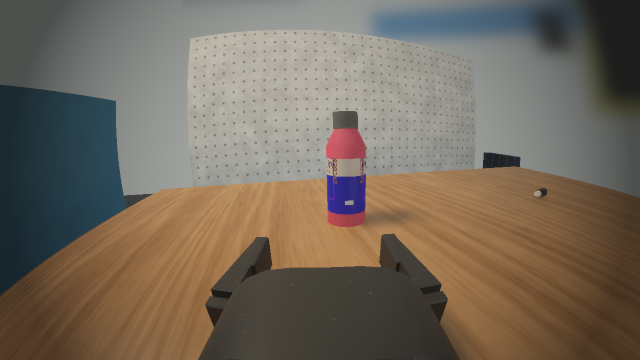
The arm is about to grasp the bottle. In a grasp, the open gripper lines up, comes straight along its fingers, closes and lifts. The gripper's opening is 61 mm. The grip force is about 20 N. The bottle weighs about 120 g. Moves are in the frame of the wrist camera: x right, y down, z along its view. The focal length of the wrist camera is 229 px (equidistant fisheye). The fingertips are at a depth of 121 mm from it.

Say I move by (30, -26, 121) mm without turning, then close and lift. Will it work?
No.

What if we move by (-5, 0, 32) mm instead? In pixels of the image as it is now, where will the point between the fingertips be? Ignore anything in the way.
(316, 237)

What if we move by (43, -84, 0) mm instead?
(399, 102)
